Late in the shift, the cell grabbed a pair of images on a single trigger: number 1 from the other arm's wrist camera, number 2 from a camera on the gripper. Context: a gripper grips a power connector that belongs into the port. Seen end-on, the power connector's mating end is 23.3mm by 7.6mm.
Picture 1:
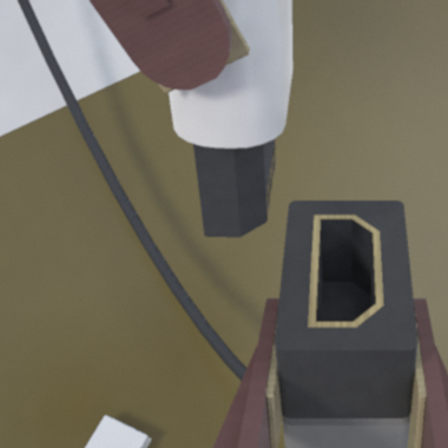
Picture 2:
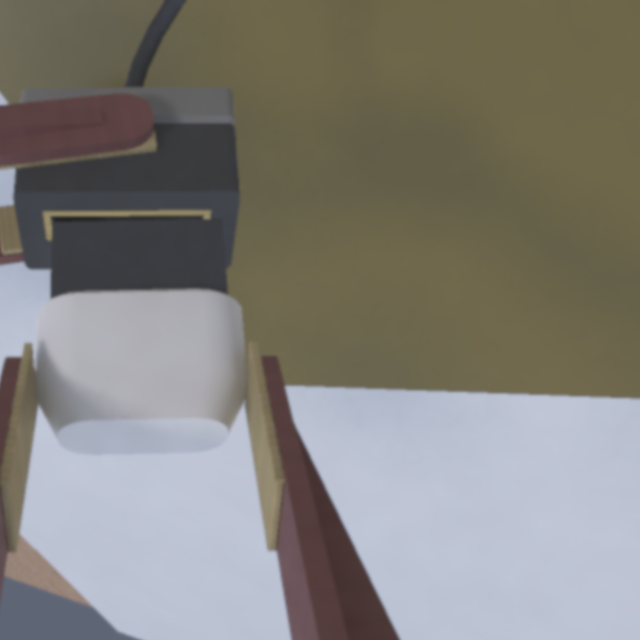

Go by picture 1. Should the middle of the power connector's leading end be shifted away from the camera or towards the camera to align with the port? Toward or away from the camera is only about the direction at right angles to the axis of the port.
towards
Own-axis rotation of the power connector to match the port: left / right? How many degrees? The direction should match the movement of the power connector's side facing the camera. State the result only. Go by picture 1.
0°
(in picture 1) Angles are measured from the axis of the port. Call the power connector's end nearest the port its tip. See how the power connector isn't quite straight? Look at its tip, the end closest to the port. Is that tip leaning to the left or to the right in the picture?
Left
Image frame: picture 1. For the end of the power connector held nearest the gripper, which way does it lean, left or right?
right
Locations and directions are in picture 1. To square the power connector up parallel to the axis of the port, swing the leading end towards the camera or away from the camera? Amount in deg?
away, 1°
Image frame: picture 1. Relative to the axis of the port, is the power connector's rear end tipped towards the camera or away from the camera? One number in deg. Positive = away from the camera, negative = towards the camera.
1
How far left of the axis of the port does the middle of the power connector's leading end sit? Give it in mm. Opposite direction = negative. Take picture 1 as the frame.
14.0
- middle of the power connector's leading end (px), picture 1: (244, 189)
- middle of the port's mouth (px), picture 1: (346, 266)
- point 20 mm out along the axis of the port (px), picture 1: (346, 146)
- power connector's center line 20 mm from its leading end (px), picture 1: (234, 44)
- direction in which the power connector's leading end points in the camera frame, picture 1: [-0.04, 0.73, 0.68]
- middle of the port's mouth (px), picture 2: (127, 232)
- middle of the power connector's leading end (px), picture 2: (137, 236)
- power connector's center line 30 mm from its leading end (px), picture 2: (142, 427)
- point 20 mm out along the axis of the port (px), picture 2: (127, 336)
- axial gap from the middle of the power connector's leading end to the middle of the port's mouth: 12.5 mm
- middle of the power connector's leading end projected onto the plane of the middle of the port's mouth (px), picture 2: (136, 169)
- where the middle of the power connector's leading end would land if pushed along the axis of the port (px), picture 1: (252, 259)
